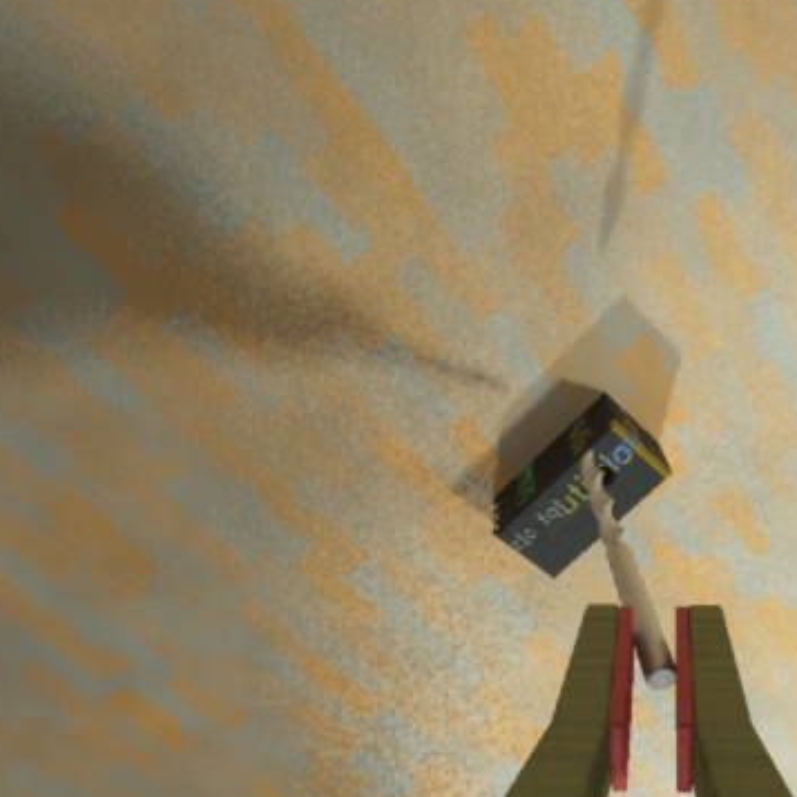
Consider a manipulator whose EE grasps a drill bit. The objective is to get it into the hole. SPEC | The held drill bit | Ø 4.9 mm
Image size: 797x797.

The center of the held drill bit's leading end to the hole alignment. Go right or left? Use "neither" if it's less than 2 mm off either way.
right
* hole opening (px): (603, 476)
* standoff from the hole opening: 10.8 mm
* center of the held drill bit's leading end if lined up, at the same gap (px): (609, 496)
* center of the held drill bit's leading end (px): (587, 458)
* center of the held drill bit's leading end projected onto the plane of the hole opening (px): (582, 438)
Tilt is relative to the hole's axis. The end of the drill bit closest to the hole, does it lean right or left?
It leans left.
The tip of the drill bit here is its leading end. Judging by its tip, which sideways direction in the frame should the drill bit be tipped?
Right
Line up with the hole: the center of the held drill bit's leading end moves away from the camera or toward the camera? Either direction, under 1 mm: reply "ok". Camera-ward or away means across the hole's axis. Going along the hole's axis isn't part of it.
away
